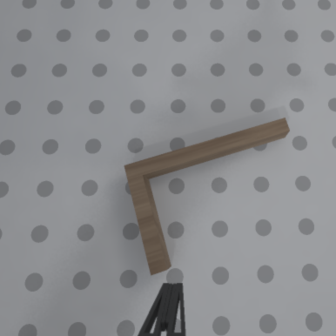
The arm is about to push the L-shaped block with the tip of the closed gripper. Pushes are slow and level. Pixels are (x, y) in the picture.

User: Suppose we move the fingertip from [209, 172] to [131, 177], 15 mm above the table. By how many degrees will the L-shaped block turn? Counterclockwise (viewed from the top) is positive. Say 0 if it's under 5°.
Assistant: 0
